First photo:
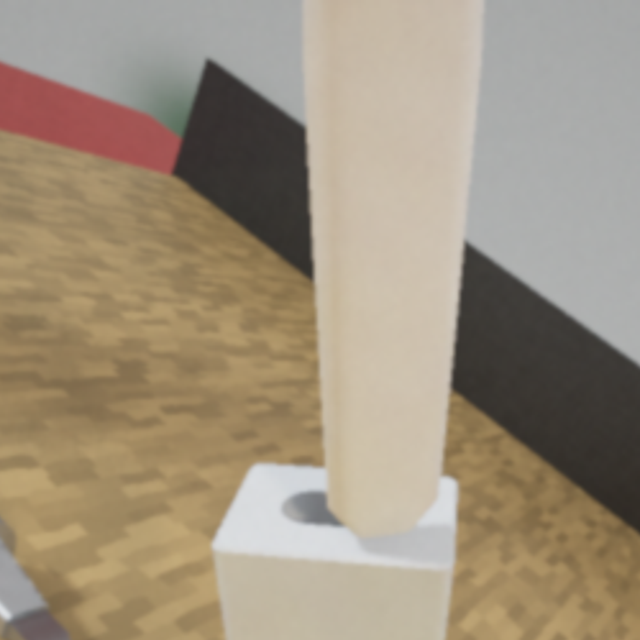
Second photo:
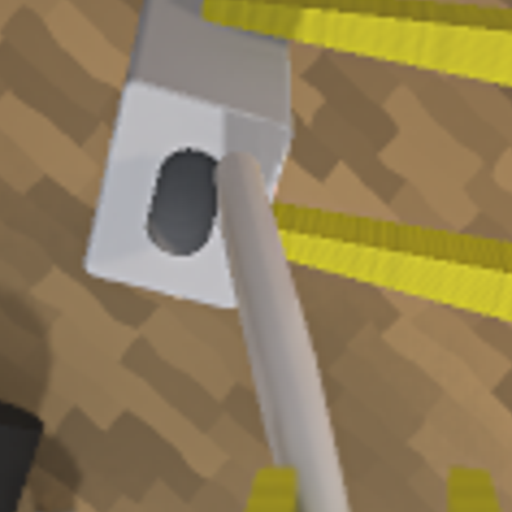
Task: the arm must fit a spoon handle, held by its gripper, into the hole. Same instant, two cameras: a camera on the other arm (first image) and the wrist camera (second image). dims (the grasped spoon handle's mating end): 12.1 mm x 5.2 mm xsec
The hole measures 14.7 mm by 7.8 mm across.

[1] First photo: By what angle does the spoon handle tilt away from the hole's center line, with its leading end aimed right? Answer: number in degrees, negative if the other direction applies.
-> 1
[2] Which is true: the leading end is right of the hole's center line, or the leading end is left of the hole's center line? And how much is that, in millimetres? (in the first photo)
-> right, 4.6 mm
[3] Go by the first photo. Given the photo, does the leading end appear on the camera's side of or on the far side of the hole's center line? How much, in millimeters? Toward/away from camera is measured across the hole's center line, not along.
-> camera's side, 5.4 mm
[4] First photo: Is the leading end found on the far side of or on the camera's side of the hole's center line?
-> camera's side
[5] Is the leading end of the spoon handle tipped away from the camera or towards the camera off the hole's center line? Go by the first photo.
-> away
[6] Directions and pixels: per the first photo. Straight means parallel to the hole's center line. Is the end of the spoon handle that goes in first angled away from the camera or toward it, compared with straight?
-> away
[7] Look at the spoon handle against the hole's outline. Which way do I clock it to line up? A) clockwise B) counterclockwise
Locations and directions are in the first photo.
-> A
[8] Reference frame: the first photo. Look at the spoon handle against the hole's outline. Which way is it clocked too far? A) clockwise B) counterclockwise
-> B
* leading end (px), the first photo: (382, 526)
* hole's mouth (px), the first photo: (342, 509)
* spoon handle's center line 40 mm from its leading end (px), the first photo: (392, 83)
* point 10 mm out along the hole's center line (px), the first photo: (342, 430)
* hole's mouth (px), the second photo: (185, 203)
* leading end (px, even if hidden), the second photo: (235, 181)
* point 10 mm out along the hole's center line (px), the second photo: (180, 245)
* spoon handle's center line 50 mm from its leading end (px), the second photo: (307, 461)
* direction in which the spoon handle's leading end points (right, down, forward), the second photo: [-0.25, -0.65, 0.71]
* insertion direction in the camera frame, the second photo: [-0.11, -0.63, 0.77]
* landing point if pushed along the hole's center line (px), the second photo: (235, 177)
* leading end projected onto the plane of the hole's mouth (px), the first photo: (382, 535)
